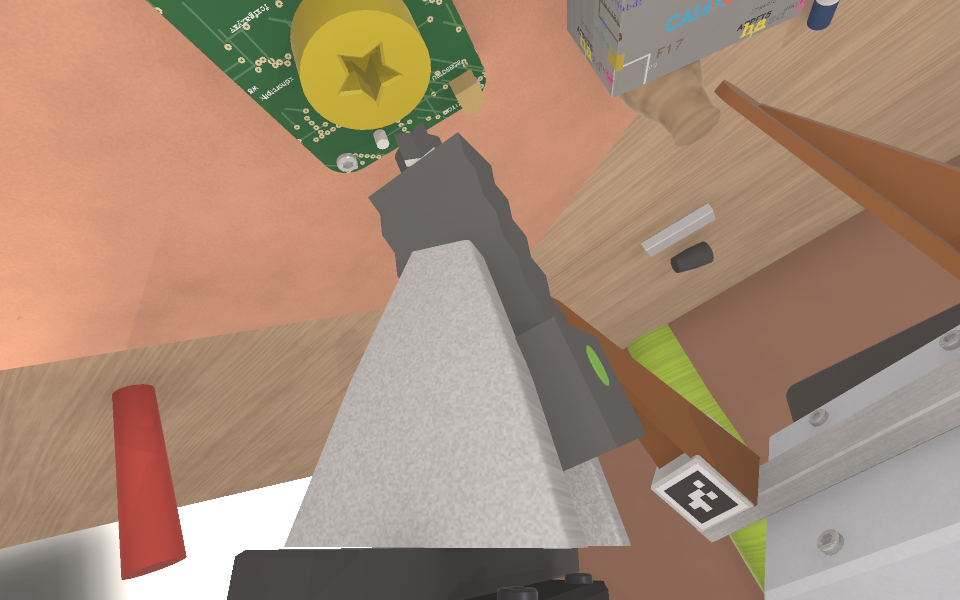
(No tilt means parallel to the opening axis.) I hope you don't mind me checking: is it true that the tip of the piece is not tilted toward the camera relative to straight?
No
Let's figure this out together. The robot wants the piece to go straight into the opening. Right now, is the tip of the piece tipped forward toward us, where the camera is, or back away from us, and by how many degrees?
Forward toward us, 7.2 degrees.
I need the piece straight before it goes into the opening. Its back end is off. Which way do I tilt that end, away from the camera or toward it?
Toward the camera.
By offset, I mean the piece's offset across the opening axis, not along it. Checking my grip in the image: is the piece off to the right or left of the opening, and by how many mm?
Right, 4.1 mm
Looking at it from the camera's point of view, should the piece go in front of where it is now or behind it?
front
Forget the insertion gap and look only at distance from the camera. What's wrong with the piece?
Too far from the camera.
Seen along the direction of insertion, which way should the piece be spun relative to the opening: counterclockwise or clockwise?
It should be spun clockwise.
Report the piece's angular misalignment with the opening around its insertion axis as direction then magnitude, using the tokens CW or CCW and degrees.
CCW 8.0
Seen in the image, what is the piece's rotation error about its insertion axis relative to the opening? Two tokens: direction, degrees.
anticlockwise 8.0
